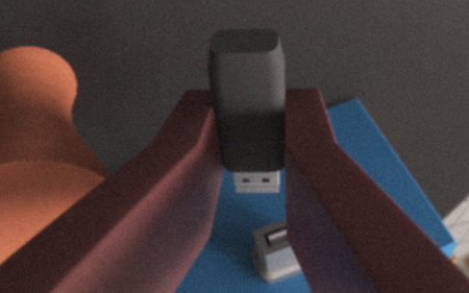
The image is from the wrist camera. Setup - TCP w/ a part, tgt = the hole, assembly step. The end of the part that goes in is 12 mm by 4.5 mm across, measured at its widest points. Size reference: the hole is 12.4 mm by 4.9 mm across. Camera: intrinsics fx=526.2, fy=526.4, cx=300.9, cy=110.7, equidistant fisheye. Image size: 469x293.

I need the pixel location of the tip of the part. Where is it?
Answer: [257, 186]
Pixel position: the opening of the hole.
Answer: [284, 233]
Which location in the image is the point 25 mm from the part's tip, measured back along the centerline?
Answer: [251, 124]
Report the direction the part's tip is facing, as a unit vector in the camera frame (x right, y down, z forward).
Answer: [-0.01, 0.70, 0.71]
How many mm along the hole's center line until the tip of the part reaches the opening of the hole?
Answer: 21 mm
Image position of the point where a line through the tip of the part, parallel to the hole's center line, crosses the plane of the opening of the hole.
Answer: [263, 225]
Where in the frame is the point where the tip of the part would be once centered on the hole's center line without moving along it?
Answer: [280, 194]
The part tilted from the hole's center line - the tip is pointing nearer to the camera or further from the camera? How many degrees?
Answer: 1° nearer
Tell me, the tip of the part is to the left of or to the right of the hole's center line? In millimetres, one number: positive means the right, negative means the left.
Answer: -6
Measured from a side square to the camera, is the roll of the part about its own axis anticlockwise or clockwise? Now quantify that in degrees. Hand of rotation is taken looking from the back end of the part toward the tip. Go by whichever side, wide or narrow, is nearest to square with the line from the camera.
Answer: 6° clockwise
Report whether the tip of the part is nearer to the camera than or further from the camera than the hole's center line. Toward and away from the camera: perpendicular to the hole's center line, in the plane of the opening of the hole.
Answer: Further
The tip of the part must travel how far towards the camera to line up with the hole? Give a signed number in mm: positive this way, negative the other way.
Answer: 4
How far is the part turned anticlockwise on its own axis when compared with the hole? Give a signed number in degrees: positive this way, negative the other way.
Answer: -22
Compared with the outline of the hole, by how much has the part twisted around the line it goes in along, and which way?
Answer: Clockwise, 22°.
